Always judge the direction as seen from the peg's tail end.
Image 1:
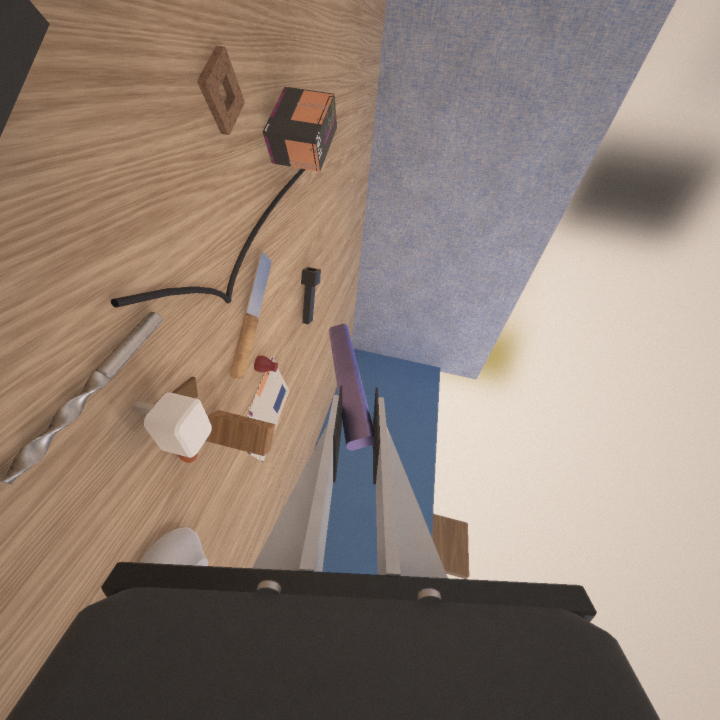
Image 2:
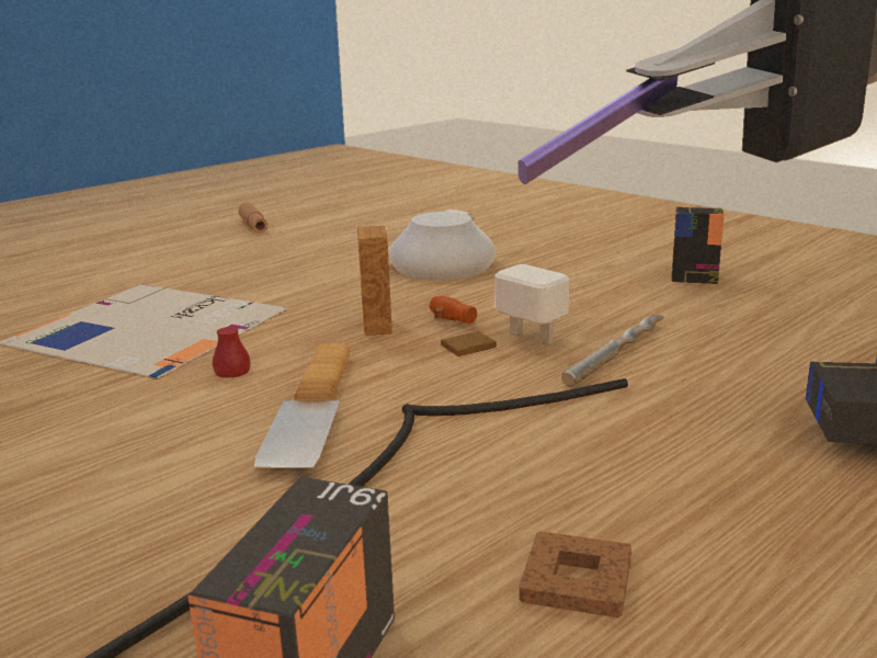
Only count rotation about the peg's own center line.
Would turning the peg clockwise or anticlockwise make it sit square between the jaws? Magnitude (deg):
15 degrees clockwise
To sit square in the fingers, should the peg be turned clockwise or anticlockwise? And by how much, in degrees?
15 degrees clockwise
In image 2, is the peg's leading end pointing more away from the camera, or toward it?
Toward
